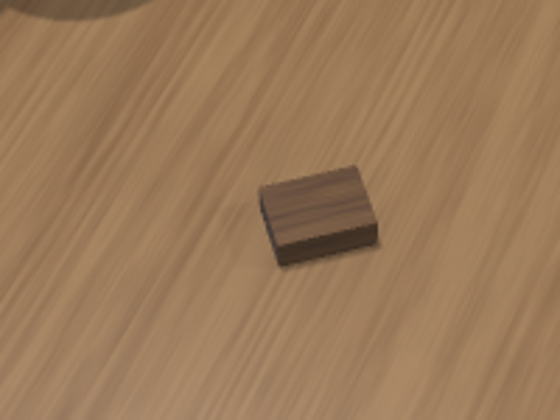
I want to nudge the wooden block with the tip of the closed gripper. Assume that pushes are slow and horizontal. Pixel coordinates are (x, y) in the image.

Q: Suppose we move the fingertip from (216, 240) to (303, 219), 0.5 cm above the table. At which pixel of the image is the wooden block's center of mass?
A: (317, 215)

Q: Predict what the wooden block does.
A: It slides along with almost no turn.
